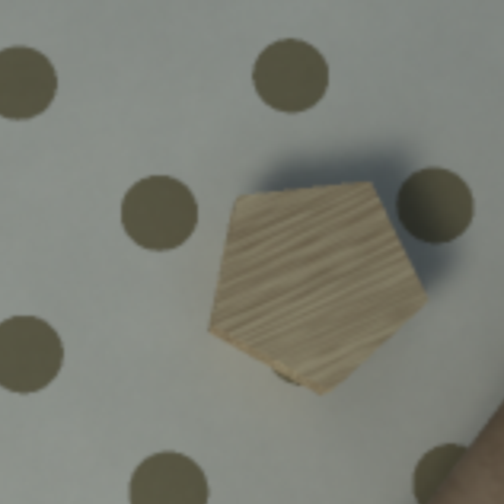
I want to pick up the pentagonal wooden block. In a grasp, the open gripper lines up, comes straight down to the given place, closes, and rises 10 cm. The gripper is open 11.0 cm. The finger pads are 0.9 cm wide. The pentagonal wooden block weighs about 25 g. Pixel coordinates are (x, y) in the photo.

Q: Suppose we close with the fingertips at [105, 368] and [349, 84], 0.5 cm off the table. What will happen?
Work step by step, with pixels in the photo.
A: Way in: clear.
The fingers overlap it by 1.3 cm from their tips.
They meet a corner or a slope.
That's too steep for friction to hold.
Answer: It slips out as the fingers close.
